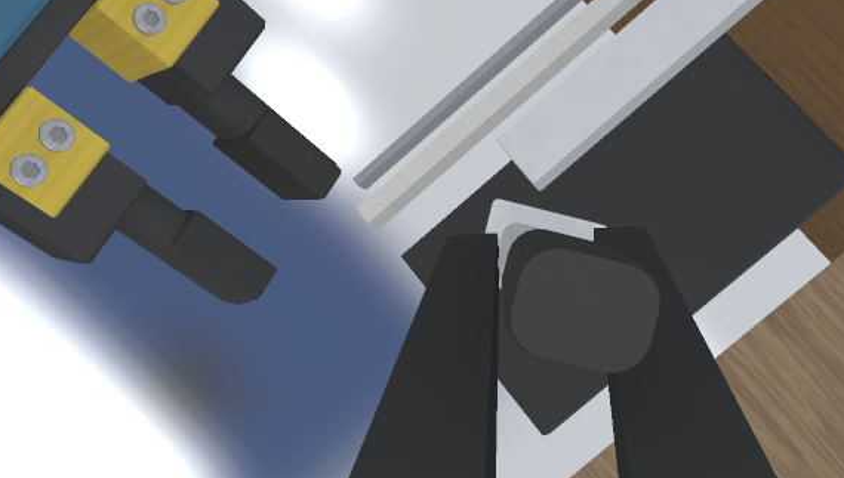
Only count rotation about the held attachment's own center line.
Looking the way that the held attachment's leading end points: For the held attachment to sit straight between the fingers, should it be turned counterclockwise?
yes

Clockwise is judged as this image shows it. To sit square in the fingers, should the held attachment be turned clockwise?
no

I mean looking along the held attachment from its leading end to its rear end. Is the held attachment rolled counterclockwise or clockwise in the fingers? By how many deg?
17° counterclockwise
